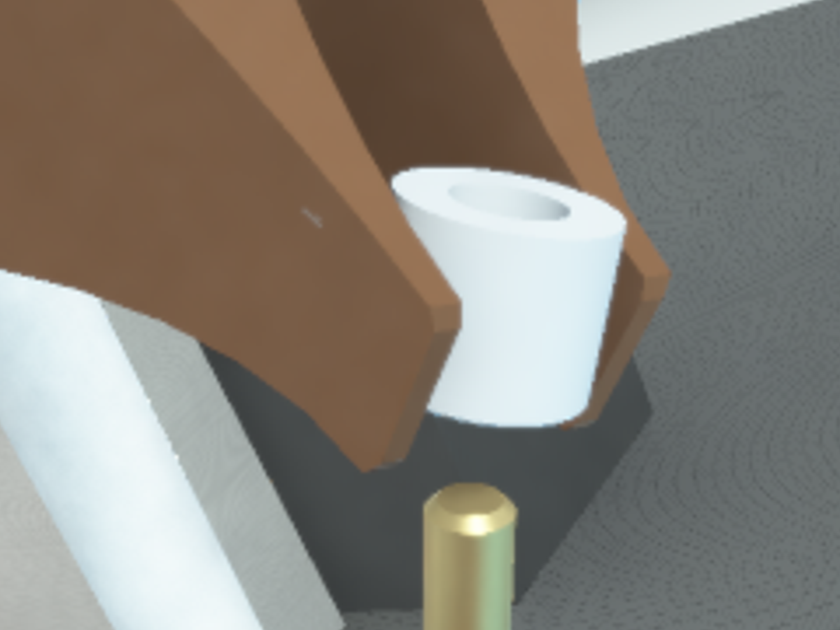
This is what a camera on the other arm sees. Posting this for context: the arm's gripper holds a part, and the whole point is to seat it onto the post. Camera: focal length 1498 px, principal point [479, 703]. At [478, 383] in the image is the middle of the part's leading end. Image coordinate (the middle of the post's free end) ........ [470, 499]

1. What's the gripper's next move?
Swing the part's rear end 8° to the left and 5° nearer to the camera, pivoting on its leading end. Then guide it straight on.
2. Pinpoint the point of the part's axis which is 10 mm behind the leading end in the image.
[501, 246]
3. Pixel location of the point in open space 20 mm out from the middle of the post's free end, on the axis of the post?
[477, 242]
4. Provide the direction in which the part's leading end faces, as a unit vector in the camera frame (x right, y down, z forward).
[-0.16, 0.83, 0.53]
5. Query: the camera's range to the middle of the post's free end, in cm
11.6 cm
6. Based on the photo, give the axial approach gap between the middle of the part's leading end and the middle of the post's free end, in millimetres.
9.8 mm
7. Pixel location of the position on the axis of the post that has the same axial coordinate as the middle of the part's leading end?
[473, 381]
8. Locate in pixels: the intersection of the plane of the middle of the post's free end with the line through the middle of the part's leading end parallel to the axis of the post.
[475, 502]
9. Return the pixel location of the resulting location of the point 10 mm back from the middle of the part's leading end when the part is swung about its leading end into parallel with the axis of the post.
[482, 248]
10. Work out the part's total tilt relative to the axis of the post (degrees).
9°
